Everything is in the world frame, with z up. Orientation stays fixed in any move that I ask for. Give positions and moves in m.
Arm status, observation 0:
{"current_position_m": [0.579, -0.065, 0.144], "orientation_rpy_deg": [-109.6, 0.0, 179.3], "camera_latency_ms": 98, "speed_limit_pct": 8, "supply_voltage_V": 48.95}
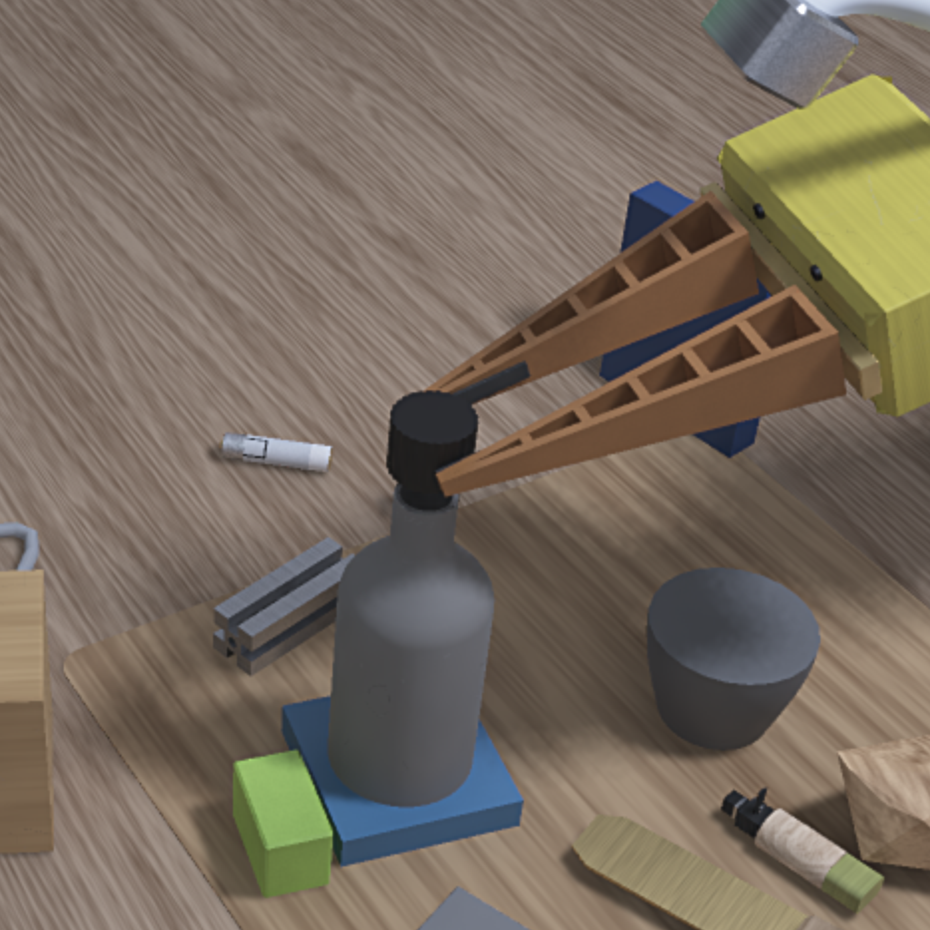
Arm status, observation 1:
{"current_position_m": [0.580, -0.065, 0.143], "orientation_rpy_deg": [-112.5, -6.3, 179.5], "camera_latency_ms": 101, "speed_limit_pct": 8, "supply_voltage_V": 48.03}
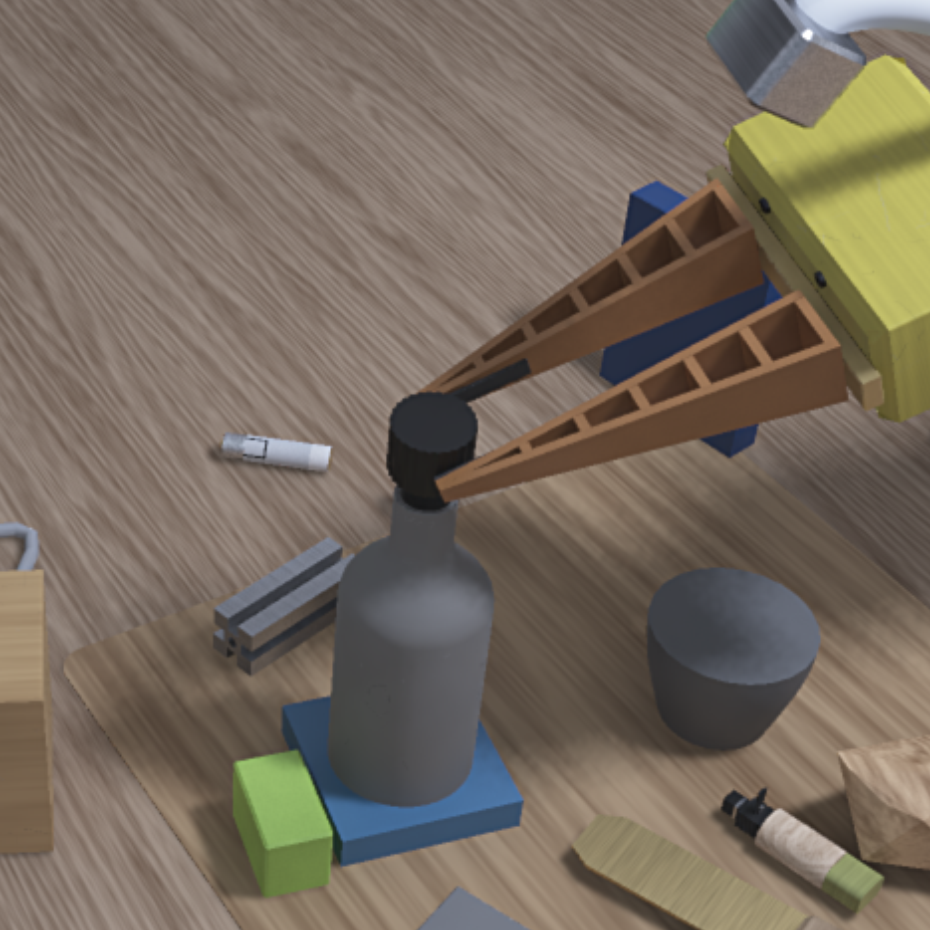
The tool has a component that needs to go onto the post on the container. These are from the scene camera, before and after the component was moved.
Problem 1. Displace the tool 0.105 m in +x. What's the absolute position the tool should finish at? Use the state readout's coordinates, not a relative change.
[0.685, -0.065, 0.143]
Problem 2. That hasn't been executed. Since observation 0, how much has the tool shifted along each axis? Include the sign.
[0.001, 0.000, -0.001]
